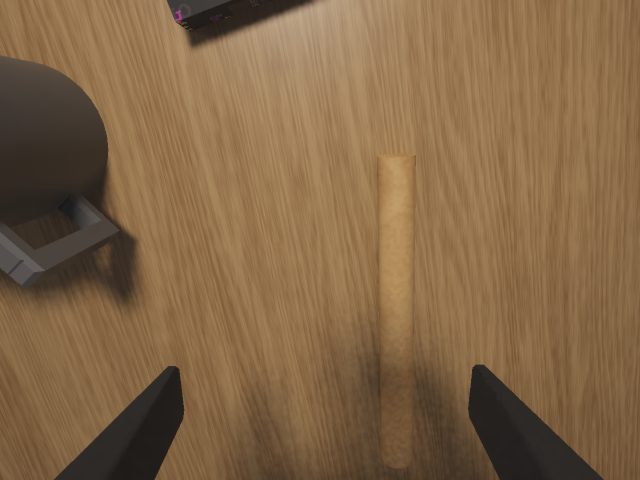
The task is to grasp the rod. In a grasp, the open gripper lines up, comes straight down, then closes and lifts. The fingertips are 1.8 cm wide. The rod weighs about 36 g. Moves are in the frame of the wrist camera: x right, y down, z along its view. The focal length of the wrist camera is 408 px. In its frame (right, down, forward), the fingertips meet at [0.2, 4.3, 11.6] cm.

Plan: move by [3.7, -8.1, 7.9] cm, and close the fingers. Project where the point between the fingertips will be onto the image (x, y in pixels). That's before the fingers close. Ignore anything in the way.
[401, 158]

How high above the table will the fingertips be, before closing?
2.8 cm

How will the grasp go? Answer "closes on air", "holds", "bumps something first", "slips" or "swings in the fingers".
closes on air

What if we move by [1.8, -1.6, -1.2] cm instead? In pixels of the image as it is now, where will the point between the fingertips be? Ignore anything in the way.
[396, 344]

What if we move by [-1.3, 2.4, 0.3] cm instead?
[280, 469]
